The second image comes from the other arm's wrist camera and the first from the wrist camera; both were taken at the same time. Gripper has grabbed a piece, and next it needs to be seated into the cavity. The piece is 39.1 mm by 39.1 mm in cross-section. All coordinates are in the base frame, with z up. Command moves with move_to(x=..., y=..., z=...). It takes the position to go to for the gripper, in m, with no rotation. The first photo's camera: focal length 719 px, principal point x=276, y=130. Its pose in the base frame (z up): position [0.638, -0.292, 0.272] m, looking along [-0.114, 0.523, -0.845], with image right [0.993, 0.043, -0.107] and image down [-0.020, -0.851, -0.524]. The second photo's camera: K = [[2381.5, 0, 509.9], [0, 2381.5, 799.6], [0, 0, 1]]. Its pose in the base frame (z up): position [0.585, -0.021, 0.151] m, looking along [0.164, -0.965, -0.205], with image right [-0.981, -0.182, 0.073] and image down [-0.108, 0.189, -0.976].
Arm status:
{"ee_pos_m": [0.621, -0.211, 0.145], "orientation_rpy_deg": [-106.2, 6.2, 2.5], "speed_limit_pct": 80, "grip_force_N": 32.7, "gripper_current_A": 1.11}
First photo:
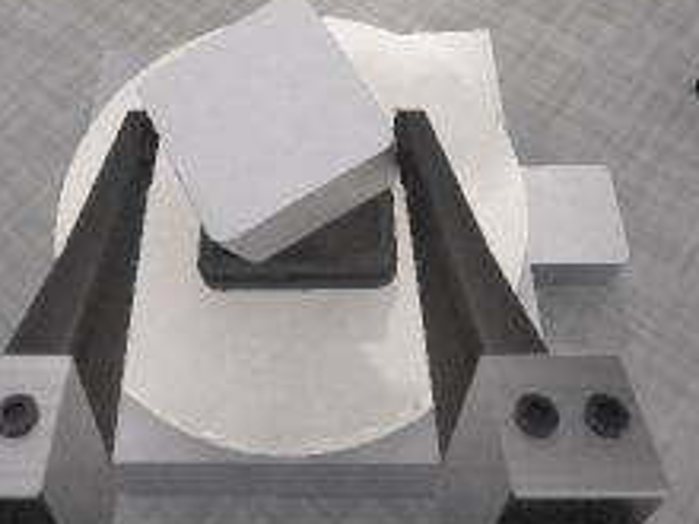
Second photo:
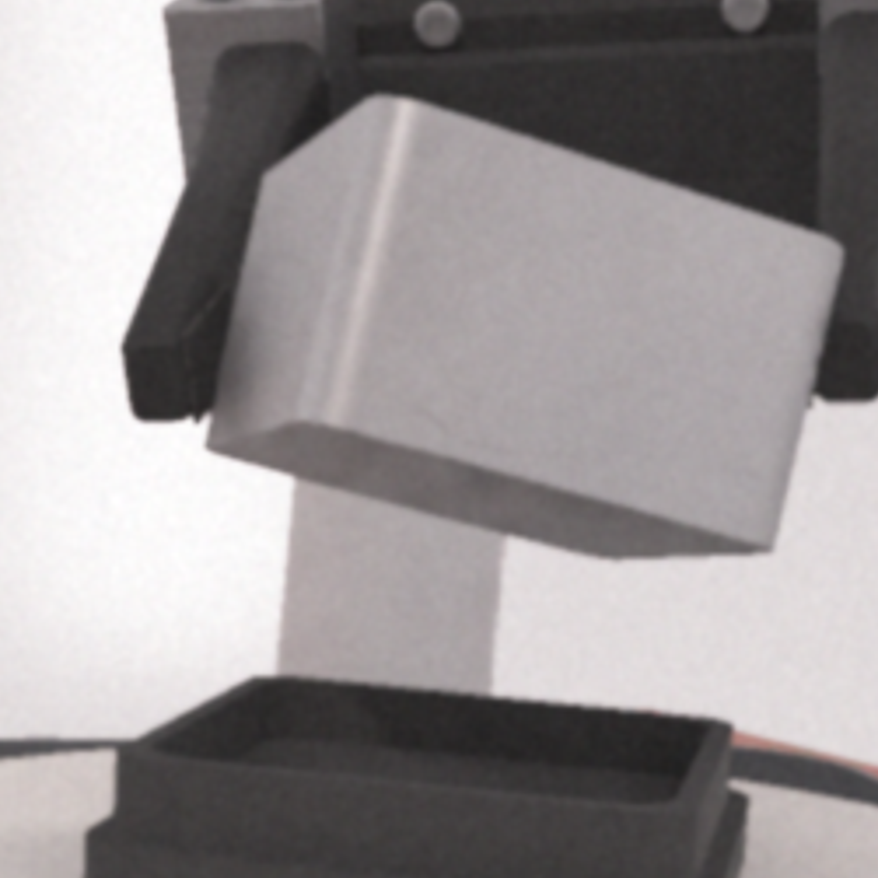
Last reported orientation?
[-106.2, 6.2, 2.5]
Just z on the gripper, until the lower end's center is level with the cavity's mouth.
move_to(x=0.621, y=-0.211, z=0.126)
